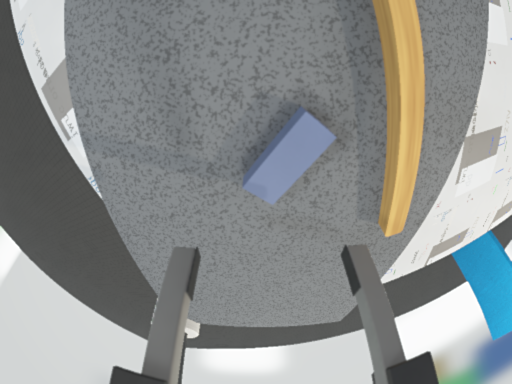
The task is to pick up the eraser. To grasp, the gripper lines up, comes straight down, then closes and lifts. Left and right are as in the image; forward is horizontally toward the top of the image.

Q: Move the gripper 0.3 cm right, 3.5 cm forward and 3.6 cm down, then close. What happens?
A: It's held firmly, and lifts cleanly.
